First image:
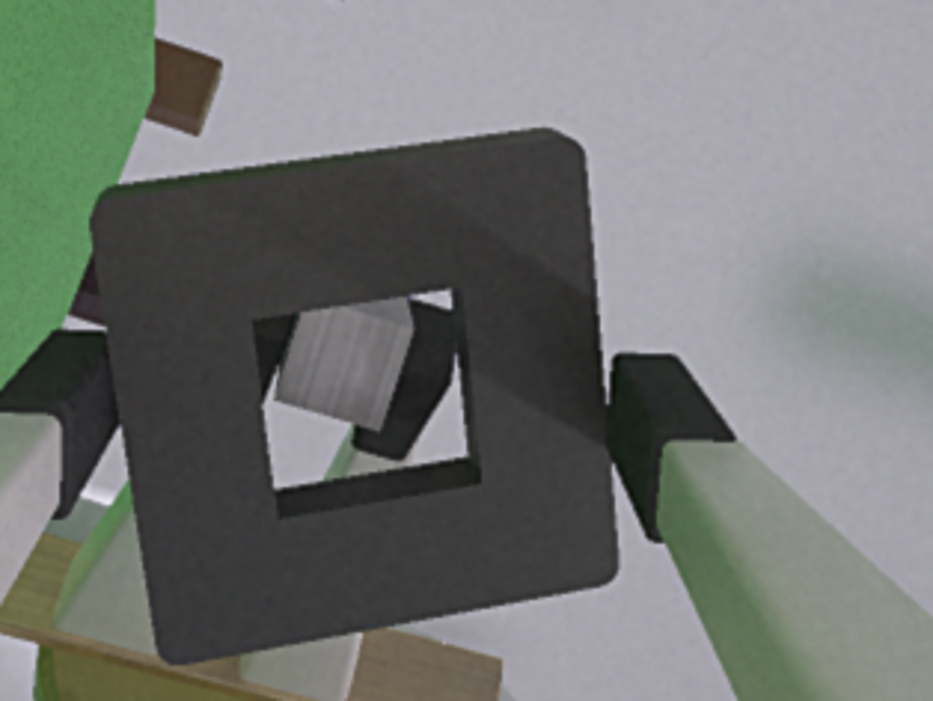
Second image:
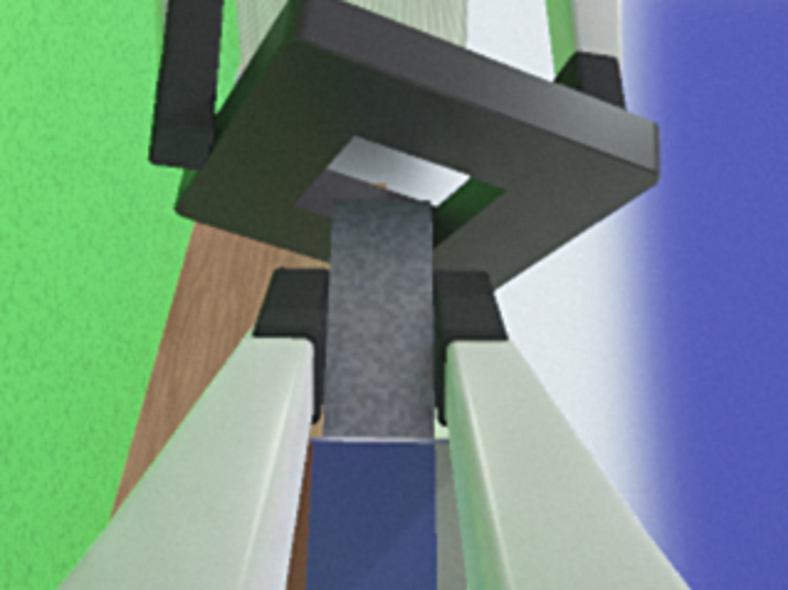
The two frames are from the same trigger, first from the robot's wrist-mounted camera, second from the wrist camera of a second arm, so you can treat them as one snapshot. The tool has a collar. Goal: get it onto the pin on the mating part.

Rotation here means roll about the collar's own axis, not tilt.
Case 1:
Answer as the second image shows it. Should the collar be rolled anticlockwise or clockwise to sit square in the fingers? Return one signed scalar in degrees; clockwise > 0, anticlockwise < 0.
-9.0

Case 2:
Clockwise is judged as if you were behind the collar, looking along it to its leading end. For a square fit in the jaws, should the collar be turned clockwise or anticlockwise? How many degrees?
clockwise, 9.0 degrees
